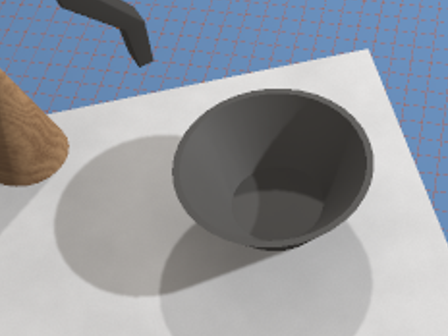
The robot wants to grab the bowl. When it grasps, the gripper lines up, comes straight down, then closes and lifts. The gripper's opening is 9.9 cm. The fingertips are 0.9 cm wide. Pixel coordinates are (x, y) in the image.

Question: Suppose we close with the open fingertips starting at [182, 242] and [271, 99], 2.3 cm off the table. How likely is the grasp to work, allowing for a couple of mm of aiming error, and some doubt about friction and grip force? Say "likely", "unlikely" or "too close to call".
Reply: likely
